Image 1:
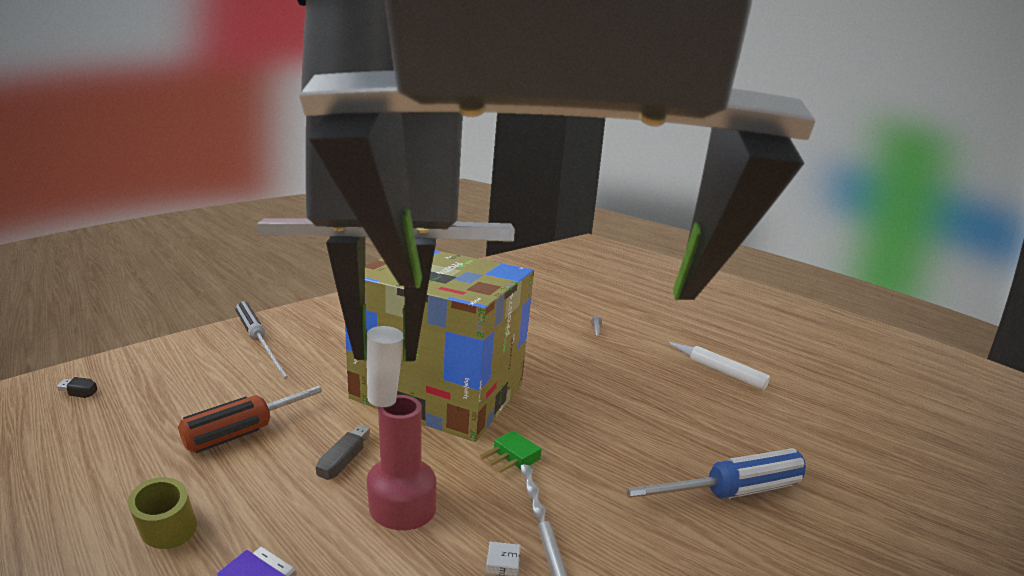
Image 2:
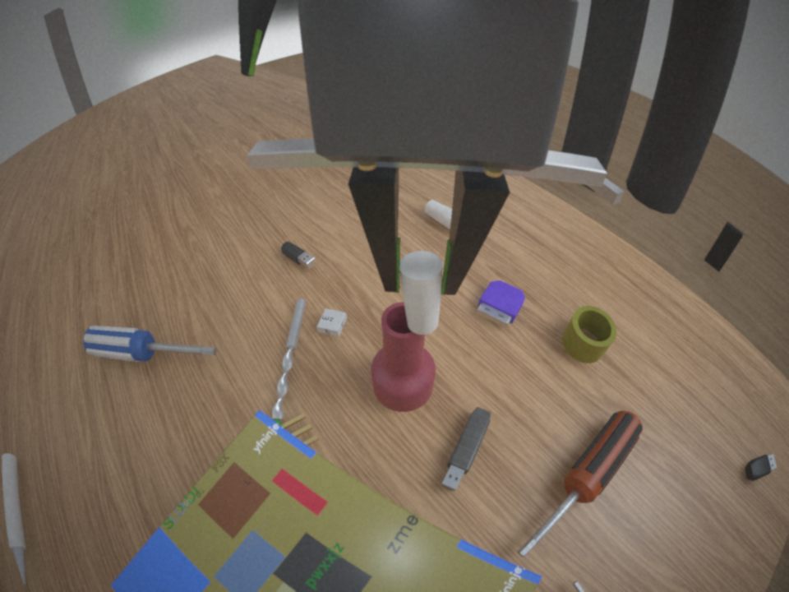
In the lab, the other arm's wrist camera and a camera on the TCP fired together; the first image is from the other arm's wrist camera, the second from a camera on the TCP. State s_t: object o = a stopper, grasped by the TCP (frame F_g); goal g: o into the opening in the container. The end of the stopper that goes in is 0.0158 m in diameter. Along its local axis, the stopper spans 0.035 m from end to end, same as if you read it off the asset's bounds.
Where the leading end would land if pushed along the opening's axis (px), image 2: (422, 325)
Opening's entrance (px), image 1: (399, 406)
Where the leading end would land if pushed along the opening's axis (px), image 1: (382, 402)
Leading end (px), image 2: (422, 322)

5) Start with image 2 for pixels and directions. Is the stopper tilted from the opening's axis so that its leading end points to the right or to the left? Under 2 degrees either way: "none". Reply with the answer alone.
Right

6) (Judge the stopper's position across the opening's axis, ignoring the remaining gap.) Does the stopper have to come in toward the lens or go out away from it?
out

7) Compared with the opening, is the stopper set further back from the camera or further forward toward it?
Further forward
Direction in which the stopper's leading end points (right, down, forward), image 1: [-0.15, 0.92, 0.37]

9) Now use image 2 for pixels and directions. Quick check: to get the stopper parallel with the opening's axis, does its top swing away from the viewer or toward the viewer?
Toward
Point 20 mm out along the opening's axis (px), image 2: (403, 290)
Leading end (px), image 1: (381, 398)
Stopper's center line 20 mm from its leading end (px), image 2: (421, 292)
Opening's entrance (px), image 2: (403, 319)
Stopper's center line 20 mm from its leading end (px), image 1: (383, 363)
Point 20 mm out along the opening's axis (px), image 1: (399, 370)

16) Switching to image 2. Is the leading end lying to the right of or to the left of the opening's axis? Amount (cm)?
0.89 cm right
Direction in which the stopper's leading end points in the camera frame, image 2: [0.09, 0.69, 0.72]
